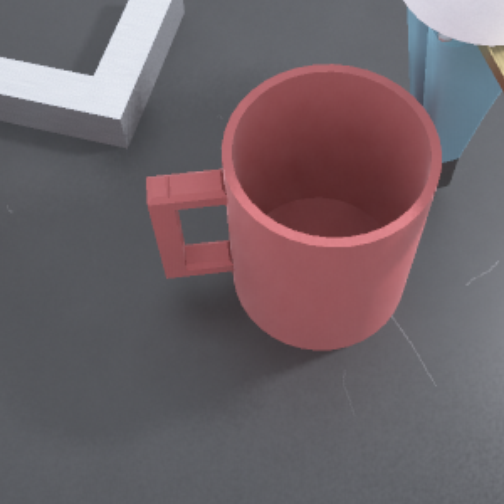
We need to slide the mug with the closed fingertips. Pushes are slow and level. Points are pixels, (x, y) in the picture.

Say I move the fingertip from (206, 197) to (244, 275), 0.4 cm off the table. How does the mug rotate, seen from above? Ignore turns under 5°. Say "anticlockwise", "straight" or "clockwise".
anticlockwise
